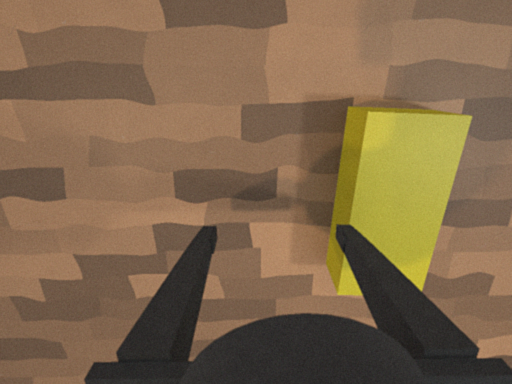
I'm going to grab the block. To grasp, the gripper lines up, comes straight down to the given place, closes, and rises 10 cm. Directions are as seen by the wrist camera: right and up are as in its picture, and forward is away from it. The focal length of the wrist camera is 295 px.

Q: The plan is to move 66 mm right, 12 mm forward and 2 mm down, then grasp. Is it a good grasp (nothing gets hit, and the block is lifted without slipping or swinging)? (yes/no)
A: yes

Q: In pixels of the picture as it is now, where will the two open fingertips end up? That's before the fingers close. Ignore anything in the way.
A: [328, 233] and [439, 231]
